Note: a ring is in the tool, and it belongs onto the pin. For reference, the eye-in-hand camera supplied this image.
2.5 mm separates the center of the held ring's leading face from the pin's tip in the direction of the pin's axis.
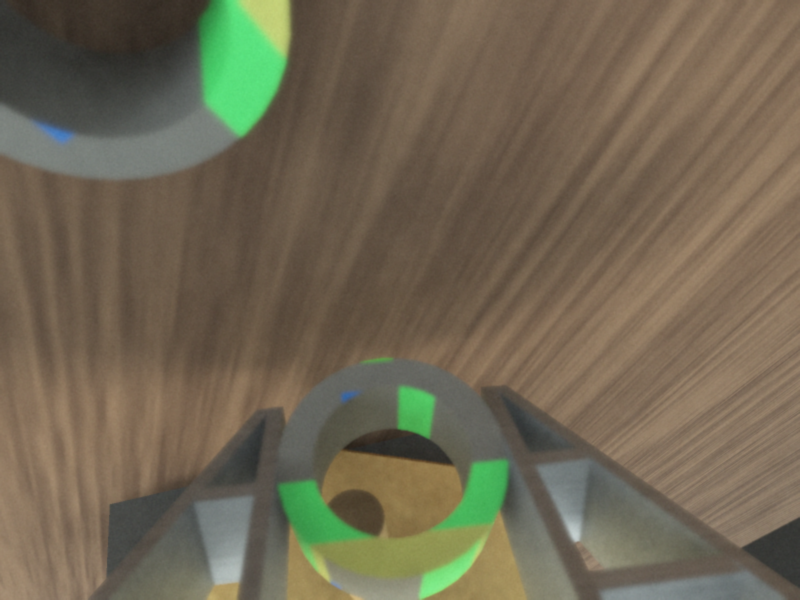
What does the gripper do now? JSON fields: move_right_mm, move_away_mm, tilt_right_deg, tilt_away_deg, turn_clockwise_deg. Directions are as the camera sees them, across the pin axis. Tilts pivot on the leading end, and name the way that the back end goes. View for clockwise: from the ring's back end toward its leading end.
{"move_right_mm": -6.6, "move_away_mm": -1.7, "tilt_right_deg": -3, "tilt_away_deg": 2, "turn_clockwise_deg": 0}
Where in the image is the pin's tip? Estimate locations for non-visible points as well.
(353, 519)
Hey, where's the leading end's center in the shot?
(392, 493)
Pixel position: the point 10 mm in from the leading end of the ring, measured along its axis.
(392, 468)
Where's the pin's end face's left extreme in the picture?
(322, 526)
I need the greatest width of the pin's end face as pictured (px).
64
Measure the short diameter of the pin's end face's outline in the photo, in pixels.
60
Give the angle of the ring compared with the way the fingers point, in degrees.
63
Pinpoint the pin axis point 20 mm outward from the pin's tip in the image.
(338, 467)
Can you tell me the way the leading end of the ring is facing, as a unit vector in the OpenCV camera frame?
[-0.02, 0.59, 0.81]
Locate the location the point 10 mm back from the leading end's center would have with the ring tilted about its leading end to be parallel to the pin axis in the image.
(389, 467)
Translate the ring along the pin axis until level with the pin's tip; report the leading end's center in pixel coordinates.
(392, 499)
